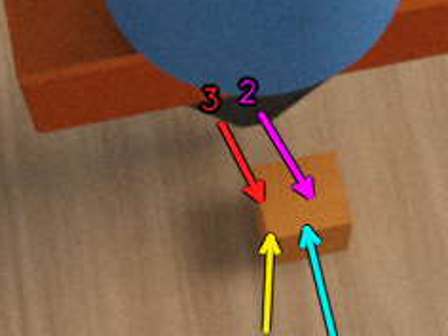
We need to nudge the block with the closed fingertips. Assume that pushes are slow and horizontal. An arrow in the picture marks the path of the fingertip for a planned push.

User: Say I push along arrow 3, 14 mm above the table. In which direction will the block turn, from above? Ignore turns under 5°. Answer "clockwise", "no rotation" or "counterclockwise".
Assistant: counterclockwise
